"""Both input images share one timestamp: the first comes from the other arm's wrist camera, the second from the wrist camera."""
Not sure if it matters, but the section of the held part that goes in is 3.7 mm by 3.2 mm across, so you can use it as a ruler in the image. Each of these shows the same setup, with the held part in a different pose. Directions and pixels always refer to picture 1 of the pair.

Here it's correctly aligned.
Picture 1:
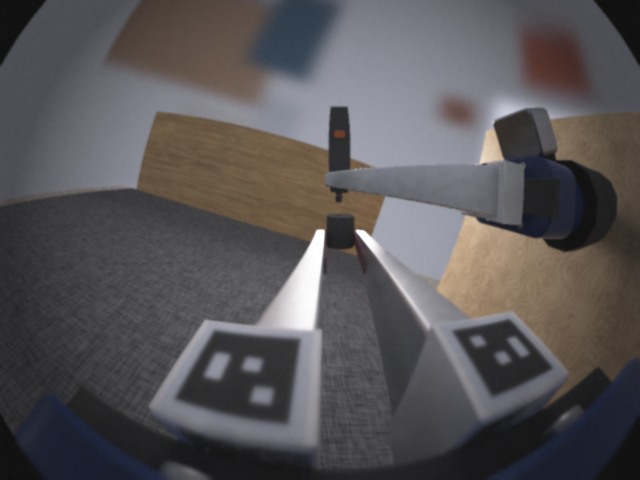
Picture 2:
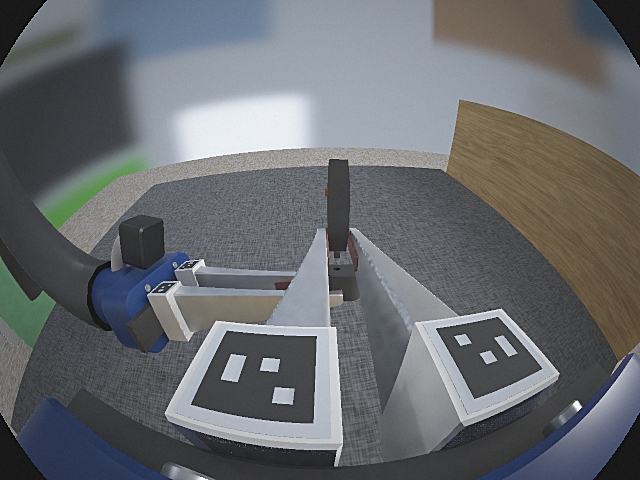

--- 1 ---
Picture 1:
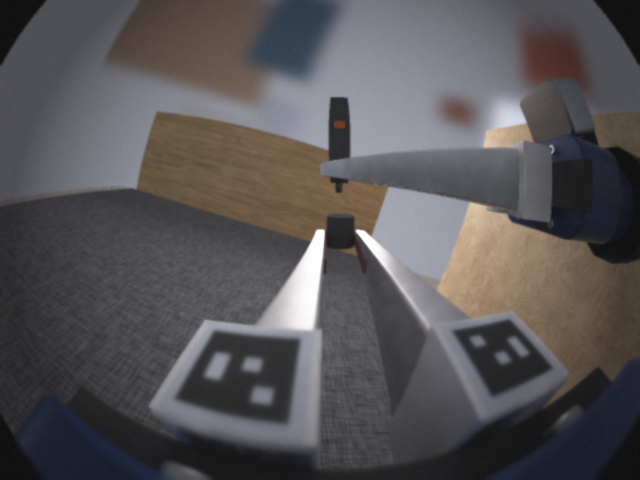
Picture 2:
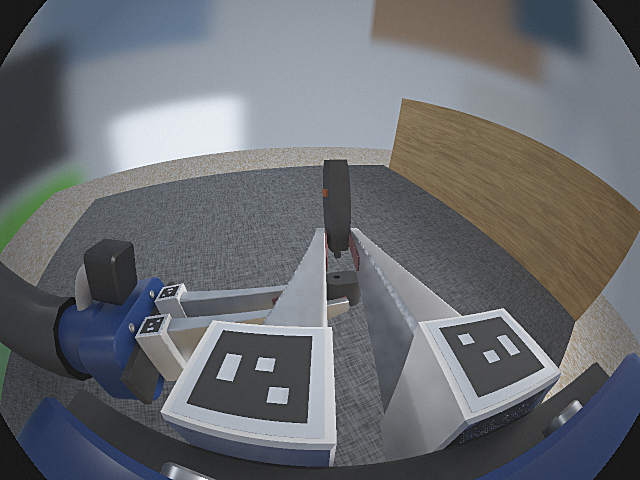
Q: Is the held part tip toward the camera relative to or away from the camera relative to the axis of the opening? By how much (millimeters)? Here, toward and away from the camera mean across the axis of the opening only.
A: Away, 0.2 mm

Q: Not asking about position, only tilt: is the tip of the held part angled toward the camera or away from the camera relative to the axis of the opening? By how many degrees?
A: Away, 2°

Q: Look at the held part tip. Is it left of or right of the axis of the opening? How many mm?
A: 0.0 mm
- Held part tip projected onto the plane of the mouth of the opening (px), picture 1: [338, 215]
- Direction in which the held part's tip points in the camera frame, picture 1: [0.00, 0.97, 0.24]

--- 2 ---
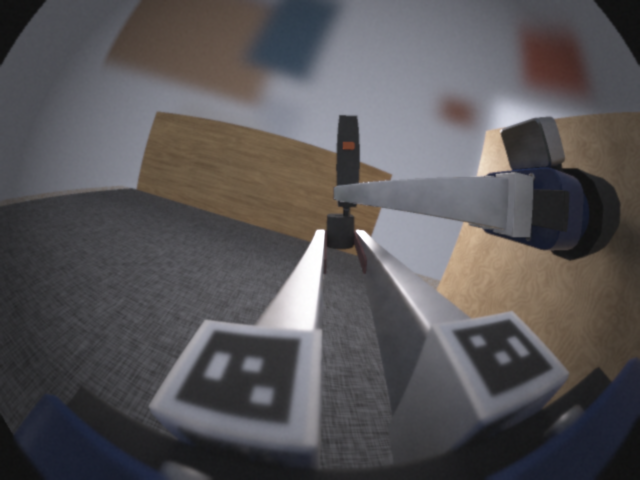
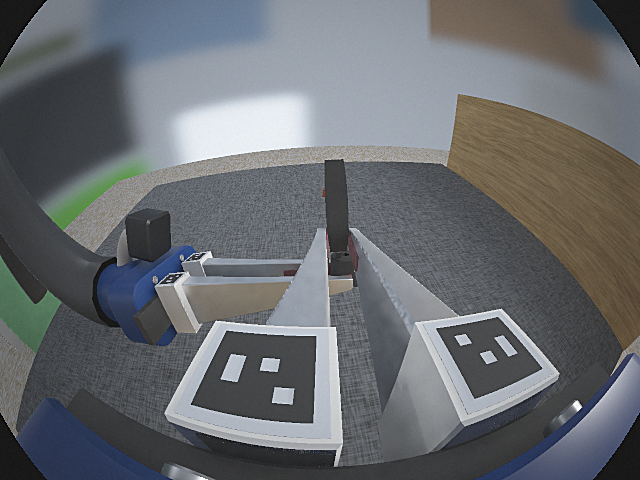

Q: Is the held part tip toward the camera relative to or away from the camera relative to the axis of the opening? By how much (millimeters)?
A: Toward, 3.9 mm

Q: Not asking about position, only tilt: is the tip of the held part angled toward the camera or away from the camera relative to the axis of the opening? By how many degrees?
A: Away, 2°

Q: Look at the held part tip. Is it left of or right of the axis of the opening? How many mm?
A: Right, 4.0 mm
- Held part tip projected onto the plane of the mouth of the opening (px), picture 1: [346, 216]
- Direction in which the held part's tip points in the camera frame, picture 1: [-0.01, 0.97, 0.24]

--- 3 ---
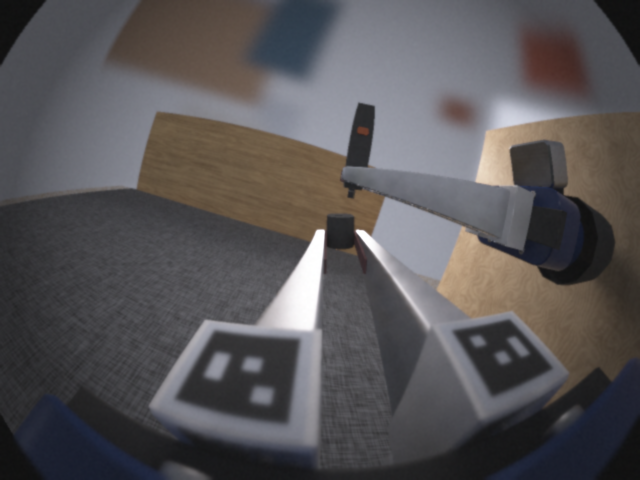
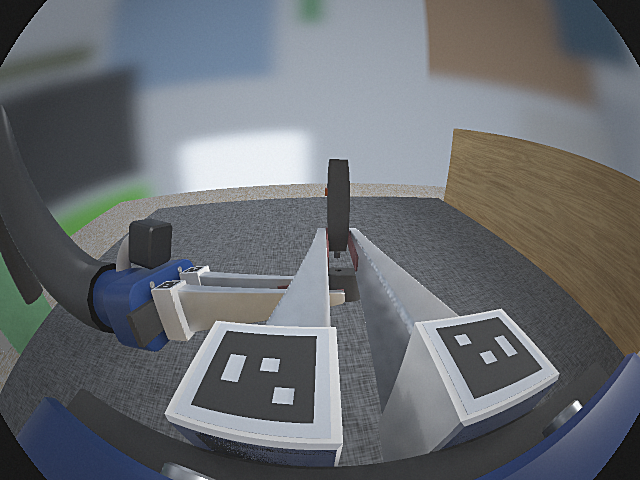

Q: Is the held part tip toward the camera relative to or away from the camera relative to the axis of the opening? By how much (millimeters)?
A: Toward, 0.8 mm

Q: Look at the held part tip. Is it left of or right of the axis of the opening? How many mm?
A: Right, 6.0 mm
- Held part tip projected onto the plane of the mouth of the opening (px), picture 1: [350, 216]
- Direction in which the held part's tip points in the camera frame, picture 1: [-0.16, 0.96, 0.21]

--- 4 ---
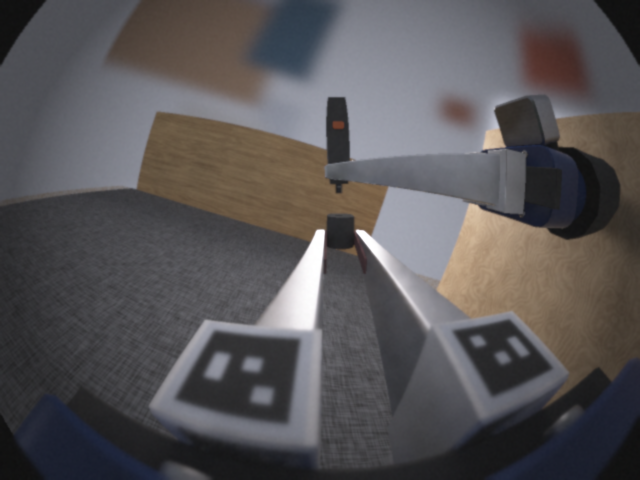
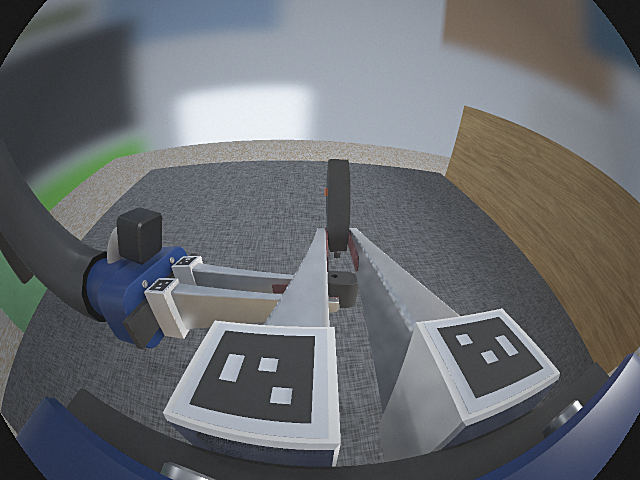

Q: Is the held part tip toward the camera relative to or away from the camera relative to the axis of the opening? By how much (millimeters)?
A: Away, 0.2 mm

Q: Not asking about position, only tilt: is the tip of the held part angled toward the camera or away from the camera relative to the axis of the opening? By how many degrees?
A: Away, 4°

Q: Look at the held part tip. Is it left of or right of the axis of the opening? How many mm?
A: 0.0 mm
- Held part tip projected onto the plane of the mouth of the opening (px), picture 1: [338, 215]
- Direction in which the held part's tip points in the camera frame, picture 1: [0.03, 0.96, 0.28]

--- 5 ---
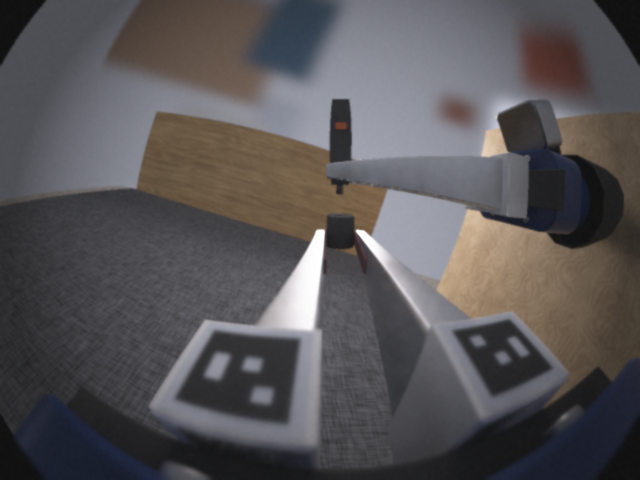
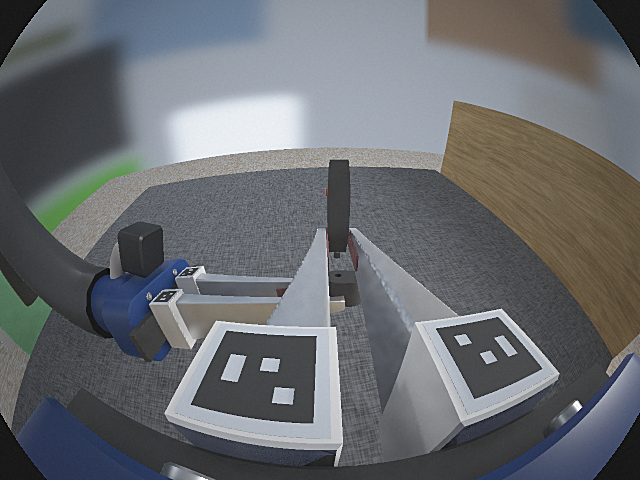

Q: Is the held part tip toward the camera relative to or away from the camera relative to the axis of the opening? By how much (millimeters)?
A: Toward, 1.0 mm

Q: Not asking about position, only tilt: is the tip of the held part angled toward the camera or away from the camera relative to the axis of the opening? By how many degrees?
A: 0°

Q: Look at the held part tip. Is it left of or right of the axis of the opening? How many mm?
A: Right, 0.4 mm
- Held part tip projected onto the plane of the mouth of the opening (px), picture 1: [339, 215]
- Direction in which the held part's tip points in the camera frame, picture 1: [-0.02, 0.98, 0.20]
